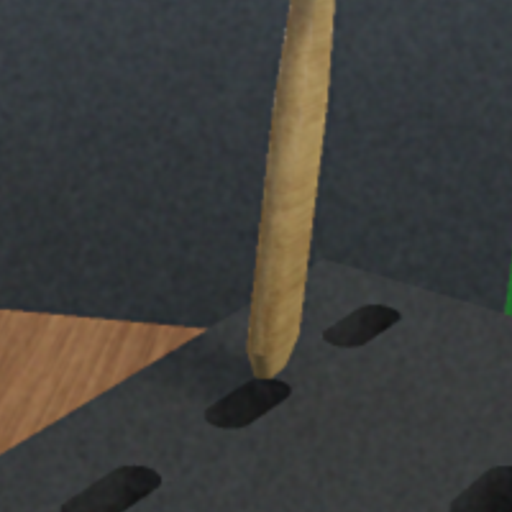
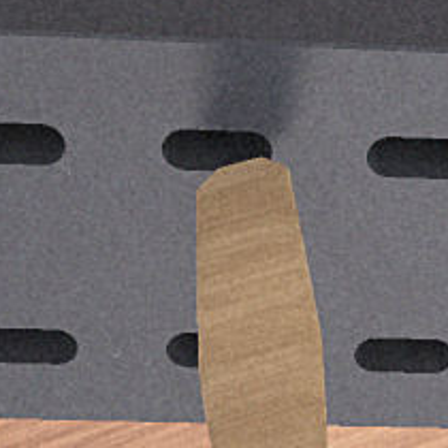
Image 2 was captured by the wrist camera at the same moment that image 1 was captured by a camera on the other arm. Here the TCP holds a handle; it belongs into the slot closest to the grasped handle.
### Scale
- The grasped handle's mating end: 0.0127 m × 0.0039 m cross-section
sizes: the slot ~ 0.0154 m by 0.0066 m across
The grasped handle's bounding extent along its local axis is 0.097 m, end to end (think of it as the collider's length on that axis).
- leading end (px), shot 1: (269, 370)
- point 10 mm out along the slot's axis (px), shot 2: (206, 193)
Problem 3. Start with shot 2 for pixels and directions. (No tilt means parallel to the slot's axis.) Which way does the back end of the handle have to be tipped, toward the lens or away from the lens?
Away from the lens
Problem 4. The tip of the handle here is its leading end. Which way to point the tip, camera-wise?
Toward the camera.
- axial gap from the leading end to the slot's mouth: 3.5 mm
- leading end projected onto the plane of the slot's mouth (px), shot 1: (268, 393)
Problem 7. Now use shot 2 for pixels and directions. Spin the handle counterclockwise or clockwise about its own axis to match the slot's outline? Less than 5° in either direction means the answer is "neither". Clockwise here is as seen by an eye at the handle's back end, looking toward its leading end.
clockwise
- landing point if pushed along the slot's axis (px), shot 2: (244, 156)
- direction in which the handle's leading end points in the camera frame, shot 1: [-0.06, 0.94, 0.33]
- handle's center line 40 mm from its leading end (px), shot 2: (264, 390)
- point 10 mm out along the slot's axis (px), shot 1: (251, 335)
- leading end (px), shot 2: (241, 169)
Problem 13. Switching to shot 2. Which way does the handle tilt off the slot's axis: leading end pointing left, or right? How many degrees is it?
left, 9°
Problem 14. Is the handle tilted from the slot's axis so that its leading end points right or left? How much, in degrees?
left, 9°
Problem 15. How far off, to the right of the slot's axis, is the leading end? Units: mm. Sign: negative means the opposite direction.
3.9
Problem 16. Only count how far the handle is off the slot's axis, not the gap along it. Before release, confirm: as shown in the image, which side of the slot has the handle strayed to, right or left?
Right
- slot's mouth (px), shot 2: (217, 151)
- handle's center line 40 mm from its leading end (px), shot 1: (305, 65)
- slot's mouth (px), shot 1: (248, 402)
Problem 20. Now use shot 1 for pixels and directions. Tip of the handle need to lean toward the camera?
No
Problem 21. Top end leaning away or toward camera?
away
